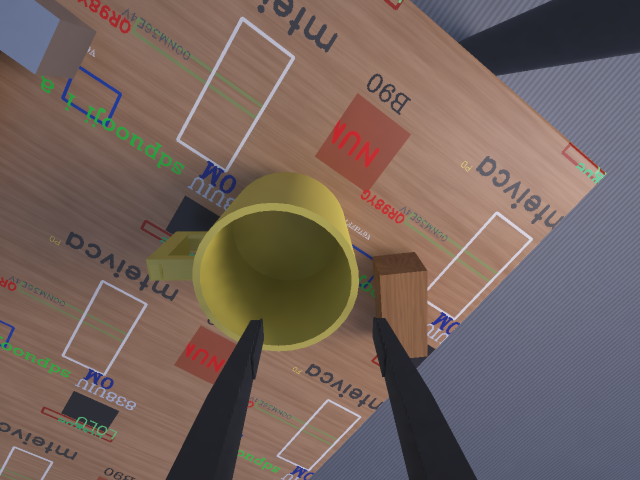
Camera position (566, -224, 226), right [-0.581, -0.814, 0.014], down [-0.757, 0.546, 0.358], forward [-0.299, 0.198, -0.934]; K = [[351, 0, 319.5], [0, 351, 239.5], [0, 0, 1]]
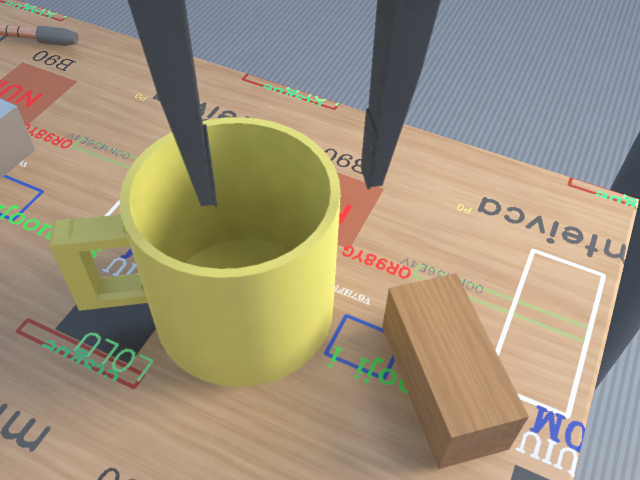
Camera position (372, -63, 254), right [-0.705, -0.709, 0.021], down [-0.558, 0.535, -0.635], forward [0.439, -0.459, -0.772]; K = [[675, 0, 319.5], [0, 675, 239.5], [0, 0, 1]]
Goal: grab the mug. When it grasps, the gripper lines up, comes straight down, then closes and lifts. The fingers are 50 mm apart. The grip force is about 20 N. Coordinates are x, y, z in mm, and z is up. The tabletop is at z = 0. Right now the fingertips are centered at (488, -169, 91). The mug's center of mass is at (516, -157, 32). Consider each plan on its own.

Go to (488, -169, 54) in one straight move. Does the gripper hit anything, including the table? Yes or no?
No

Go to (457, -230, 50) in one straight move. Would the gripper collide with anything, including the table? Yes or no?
Yes

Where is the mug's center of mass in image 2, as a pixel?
(225, 265)

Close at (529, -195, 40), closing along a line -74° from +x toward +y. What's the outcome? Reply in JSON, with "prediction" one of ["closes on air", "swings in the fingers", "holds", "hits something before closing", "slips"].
{"prediction": "holds"}

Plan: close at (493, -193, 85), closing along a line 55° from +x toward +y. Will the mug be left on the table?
Yes.

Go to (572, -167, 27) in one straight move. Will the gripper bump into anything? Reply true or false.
true

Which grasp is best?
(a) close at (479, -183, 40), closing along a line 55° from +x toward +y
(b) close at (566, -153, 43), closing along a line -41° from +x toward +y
(a)

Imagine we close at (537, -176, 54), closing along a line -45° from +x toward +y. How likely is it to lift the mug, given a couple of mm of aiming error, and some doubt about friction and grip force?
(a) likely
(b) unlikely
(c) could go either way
a

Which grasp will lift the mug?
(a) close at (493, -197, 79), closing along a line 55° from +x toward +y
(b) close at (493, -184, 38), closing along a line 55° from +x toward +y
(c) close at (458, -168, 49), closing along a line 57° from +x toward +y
(b)

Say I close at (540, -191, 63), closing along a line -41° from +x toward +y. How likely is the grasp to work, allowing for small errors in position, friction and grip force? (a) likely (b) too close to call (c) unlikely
a
